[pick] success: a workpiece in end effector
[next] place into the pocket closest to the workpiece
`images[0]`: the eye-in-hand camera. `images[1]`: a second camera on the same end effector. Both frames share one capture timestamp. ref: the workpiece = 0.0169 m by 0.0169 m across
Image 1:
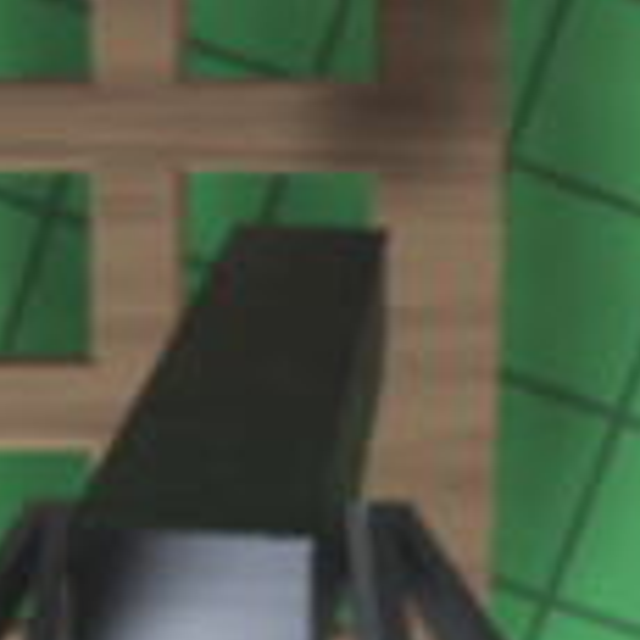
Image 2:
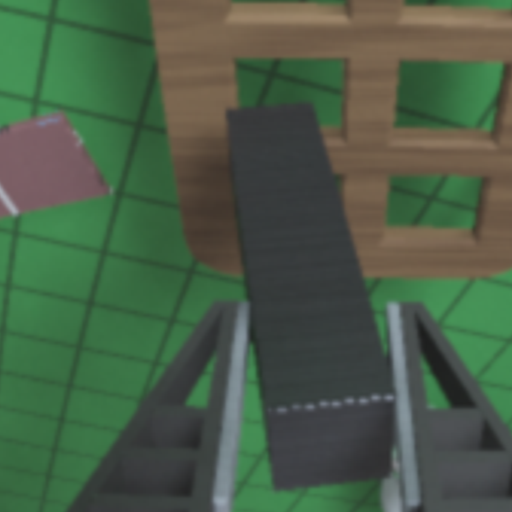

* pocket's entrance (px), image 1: [278, 265]
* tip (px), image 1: [310, 298]
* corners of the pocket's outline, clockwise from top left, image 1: [184, 170], [373, 172], [370, 360], [183, 357]
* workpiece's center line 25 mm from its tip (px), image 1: [283, 375]
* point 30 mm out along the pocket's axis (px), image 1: [287, 284]
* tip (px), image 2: [270, 142]
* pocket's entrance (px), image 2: [289, 103]
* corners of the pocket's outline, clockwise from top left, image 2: [233, 61], [344, 62], [341, 142], [238, 141]
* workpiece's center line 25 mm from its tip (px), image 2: [285, 214]
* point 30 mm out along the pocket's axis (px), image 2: [284, 208]
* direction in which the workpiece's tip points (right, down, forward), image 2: [-0.15, -0.63, 0.76]
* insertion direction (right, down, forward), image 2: [0.01, -0.79, 0.61]
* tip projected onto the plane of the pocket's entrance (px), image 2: [273, 93]
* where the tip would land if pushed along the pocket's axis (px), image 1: [304, 287]
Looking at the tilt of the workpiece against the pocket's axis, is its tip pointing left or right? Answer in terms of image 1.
right
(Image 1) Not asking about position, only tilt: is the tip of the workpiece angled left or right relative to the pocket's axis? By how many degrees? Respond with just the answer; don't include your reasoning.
9° right
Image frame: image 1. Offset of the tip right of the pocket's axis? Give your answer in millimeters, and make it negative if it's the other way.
3
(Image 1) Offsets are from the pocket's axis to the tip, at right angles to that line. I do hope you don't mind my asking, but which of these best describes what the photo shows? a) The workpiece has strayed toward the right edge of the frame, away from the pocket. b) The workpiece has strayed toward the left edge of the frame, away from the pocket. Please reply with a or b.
a
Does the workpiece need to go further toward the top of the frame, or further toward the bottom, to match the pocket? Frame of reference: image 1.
Further toward the top
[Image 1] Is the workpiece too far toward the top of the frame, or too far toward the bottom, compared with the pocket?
Too far toward the bottom
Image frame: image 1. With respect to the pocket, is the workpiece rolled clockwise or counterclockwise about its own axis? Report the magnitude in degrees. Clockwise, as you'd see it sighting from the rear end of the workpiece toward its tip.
0°
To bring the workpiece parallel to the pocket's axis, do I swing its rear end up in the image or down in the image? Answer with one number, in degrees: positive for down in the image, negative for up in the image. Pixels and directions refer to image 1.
-13
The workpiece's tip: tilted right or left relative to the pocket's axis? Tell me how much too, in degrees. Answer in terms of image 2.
8° left
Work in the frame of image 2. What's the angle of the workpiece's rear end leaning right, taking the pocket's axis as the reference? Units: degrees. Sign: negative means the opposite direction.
8
